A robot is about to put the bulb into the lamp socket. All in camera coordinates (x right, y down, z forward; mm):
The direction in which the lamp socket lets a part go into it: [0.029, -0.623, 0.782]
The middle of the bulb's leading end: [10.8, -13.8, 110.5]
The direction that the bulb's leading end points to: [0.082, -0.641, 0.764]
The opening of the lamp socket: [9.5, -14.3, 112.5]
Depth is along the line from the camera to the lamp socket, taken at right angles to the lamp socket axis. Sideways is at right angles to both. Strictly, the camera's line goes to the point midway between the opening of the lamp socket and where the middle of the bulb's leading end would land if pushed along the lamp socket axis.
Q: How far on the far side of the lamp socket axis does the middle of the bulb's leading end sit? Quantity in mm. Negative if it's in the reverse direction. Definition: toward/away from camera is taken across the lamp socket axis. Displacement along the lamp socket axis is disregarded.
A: -0.6
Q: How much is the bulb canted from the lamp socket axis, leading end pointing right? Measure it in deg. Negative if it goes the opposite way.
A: 3
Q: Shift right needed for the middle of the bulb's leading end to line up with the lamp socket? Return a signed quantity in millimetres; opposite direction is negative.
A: -1.5
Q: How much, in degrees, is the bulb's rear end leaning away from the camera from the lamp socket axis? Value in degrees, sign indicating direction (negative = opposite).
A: 1
